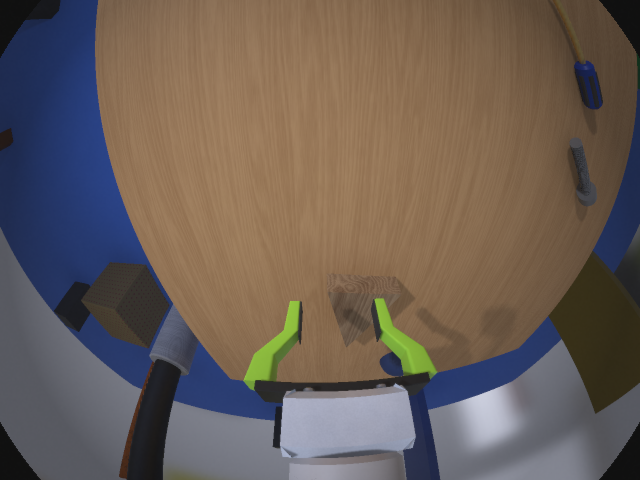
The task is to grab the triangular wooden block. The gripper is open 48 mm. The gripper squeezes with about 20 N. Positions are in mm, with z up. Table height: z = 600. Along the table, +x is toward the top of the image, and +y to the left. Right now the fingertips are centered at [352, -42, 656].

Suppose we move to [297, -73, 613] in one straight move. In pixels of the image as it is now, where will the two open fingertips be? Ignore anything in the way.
[339, 306] and [386, 303]

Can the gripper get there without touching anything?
No

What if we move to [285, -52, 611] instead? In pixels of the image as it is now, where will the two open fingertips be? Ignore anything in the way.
[318, 312] and [364, 311]

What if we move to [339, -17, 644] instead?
[271, 303] and [333, 303]
